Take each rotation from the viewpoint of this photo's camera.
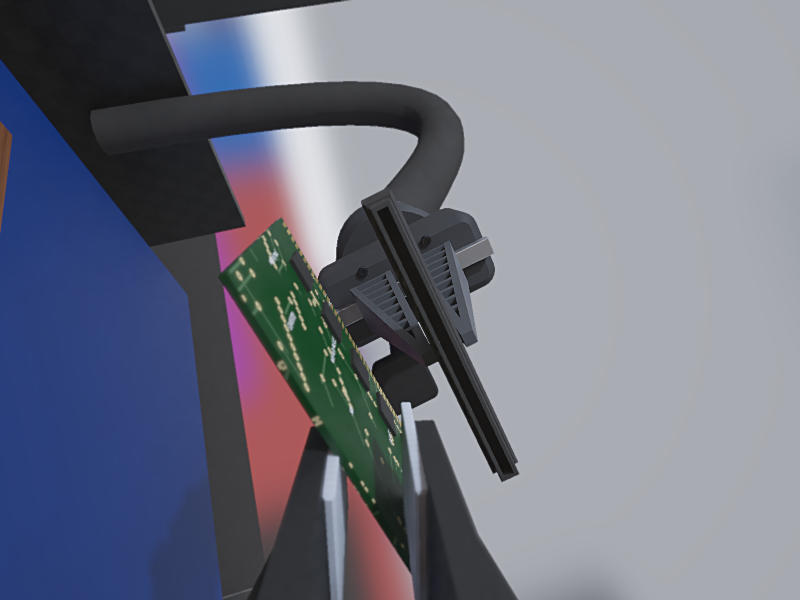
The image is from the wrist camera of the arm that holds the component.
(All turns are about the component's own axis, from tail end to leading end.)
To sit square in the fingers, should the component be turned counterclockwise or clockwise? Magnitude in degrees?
Clockwise, 26°
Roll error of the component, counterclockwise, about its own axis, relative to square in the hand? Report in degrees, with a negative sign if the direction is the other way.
26
